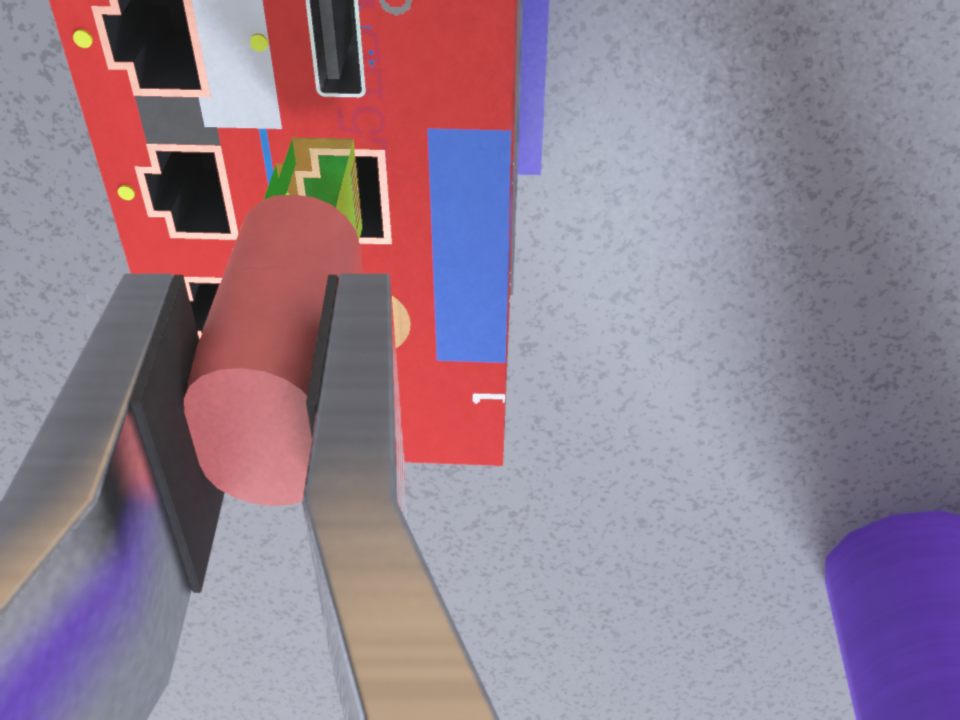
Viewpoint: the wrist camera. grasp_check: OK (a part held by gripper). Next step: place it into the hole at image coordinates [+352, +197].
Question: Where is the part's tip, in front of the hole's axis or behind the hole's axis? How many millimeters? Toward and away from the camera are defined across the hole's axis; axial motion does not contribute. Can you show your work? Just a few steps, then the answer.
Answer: Tip at (328, 182), hole at (352, 197)
Gap along the axis ≈ 11.4 mm
Pushed straight in, it lands at (343, 128)
Its miss has a component of 63.9 px toward the viewer
Scale that way ≈ 6.83 px/mm
Offset = 63.9 / 6.83 = 9.4 mm
So: in front, 9.4 mm

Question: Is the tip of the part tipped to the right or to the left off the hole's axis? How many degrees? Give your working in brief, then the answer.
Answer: Tip at (328, 182)
30 mm back along its center line: (277, 370)
If it were straight, that would be at (276, 369)
The difference has a component of 0.3 px to the right
At about 11.31 px/mm, that's 0.3 / 11.31 = 0.0 mm
Its rear end leans asin(0.0 / 30) = 0° that way
So: 0 degrees

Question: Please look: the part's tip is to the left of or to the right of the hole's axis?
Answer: left

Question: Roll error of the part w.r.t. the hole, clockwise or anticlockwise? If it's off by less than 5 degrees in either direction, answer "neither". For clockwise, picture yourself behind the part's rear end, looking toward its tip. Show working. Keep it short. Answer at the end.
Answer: Across its tip, its midline runs from (289, 181) to (368, 183)
Matched to the hole, that would run from (289, 181) to (368, 183)
So it's rolled about 0°
So: neither

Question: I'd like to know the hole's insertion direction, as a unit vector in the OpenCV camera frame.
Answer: [0.05, -0.69, 0.73]

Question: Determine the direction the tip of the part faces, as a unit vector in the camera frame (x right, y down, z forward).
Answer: [0.05, -0.69, 0.72]

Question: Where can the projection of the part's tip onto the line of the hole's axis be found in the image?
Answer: (338, 253)
